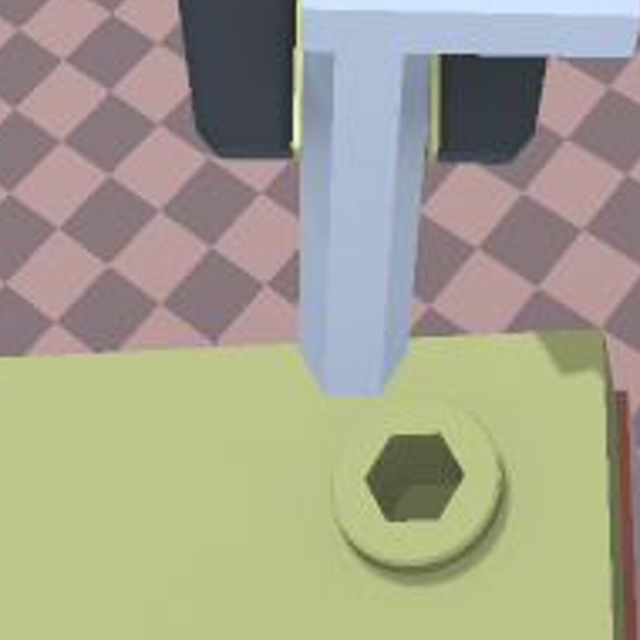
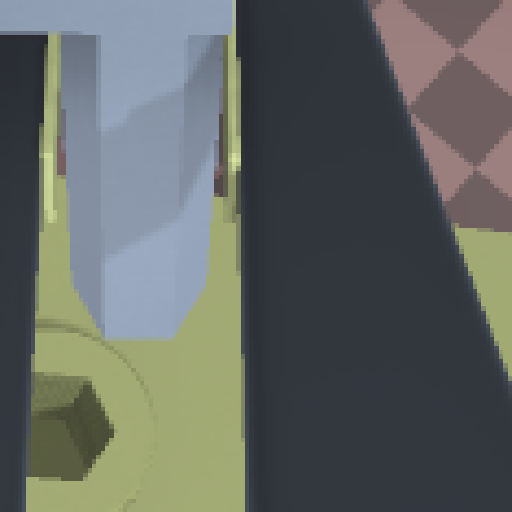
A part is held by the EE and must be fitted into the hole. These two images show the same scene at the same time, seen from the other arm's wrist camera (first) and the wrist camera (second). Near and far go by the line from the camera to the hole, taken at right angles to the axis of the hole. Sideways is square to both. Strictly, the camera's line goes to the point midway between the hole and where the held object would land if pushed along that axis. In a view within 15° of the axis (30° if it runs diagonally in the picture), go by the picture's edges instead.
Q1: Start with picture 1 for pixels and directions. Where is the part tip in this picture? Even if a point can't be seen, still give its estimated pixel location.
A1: [352, 354]
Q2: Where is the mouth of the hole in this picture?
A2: [414, 477]
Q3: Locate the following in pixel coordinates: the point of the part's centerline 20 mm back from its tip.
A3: [358, 230]
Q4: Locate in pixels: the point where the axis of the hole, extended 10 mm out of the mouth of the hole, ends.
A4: [397, 430]
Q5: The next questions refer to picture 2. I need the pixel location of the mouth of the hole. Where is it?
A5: [54, 426]
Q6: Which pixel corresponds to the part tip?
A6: [138, 286]
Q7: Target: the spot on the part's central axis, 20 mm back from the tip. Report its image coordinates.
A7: [140, 177]
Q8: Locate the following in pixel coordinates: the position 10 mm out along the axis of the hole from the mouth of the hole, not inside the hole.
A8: [77, 387]
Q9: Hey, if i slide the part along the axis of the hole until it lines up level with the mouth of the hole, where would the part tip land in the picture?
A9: [66, 406]
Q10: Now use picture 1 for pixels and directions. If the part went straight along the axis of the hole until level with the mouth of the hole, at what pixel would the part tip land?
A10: [404, 494]
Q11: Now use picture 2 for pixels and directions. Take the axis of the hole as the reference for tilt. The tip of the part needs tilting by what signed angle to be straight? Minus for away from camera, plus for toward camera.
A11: +6°
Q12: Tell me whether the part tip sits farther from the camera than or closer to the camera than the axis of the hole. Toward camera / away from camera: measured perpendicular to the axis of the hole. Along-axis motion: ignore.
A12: Farther
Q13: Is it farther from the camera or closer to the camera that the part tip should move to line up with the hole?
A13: Closer
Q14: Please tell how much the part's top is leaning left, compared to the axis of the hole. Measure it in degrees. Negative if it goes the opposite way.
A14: 10
